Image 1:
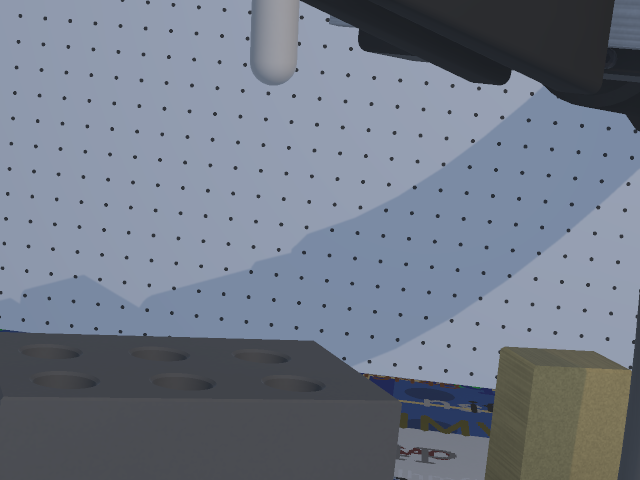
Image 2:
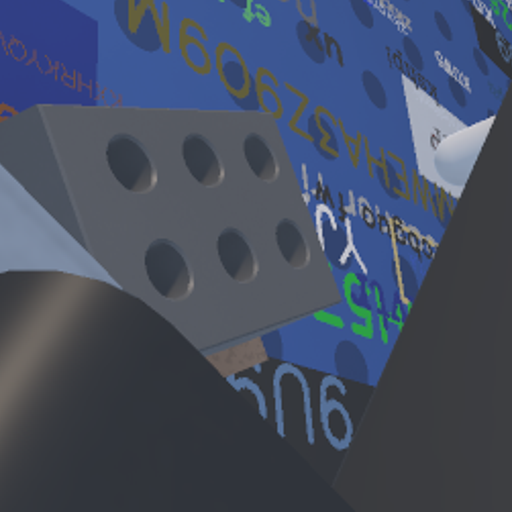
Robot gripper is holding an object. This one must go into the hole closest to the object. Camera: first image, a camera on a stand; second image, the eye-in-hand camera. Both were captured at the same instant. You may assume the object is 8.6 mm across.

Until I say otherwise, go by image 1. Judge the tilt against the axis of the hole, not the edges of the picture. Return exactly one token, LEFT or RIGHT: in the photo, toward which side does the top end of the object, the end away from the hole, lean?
LEFT
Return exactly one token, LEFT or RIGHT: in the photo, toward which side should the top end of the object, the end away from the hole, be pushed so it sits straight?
RIGHT
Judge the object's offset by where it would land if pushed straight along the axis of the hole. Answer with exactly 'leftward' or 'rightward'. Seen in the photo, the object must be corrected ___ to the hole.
rightward
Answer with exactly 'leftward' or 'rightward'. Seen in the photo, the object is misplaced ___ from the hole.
leftward
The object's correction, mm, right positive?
2.8 mm
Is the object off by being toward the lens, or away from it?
Away from the lens, 1.6 mm.
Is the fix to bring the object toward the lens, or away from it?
Toward the lens, 1.6 mm.
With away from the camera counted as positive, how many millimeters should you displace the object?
-1.6 mm
